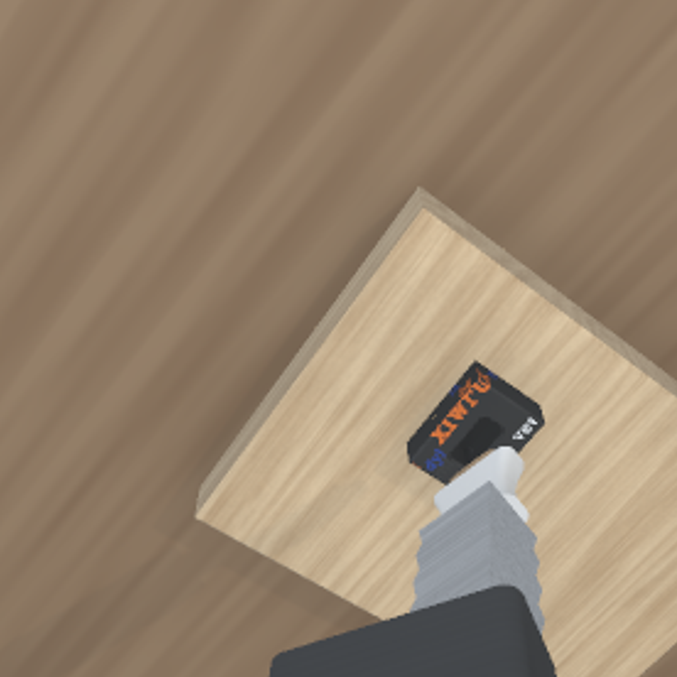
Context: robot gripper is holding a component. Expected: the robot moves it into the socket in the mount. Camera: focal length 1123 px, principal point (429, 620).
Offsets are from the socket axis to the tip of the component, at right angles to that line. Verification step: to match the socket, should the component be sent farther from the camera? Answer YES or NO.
YES

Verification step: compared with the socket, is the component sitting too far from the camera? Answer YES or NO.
NO

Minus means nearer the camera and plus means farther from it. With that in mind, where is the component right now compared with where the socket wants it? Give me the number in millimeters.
-3.7 mm

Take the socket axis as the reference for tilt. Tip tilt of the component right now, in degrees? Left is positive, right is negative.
-4°

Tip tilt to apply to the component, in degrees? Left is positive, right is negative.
+4°

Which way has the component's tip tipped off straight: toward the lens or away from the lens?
Away from the lens, by 10°.

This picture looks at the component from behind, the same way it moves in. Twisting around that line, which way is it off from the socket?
Clockwise.

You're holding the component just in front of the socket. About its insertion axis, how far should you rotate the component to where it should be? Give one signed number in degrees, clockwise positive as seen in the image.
-14°

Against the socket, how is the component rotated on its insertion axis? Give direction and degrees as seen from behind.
Clockwise 14°
